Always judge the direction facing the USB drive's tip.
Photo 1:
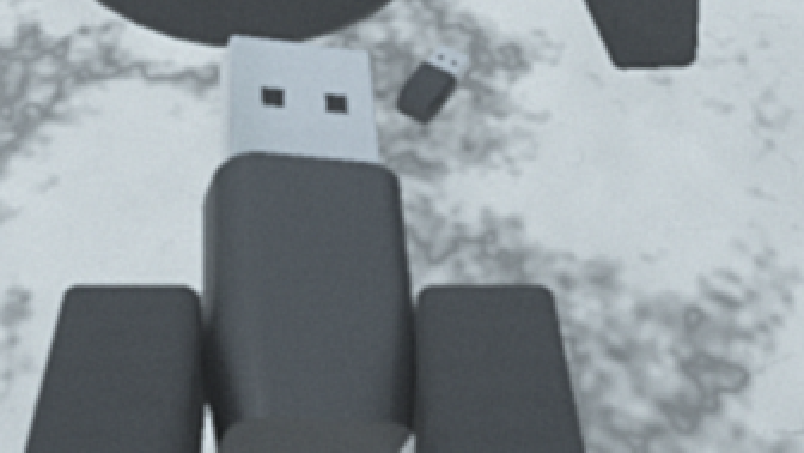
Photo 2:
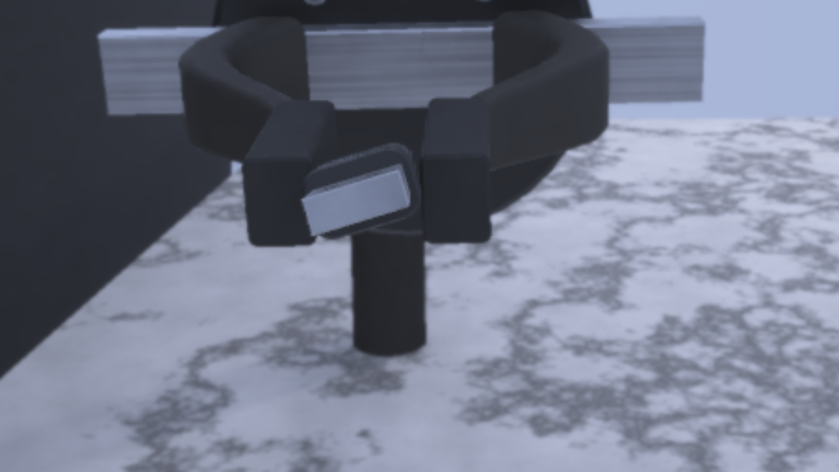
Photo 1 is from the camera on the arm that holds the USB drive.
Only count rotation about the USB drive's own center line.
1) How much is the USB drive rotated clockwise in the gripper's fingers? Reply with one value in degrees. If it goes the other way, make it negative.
-16
